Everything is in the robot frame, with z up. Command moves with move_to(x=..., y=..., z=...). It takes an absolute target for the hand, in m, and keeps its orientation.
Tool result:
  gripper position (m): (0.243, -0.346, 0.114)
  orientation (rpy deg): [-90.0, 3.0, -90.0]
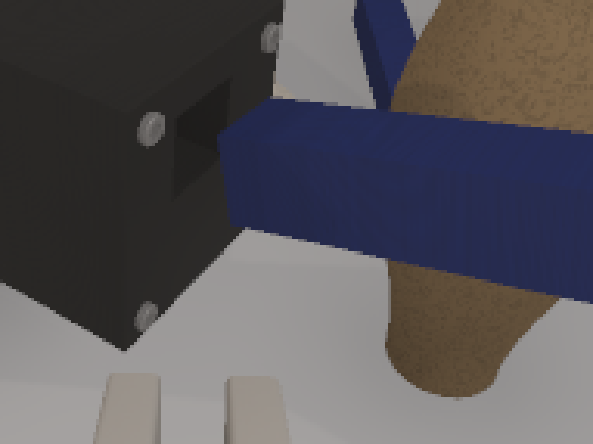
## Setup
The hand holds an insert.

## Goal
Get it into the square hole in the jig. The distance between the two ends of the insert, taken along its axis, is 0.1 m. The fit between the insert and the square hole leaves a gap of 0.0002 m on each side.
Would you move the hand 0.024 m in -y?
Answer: move_to(x=0.243, y=-0.370, z=0.114)
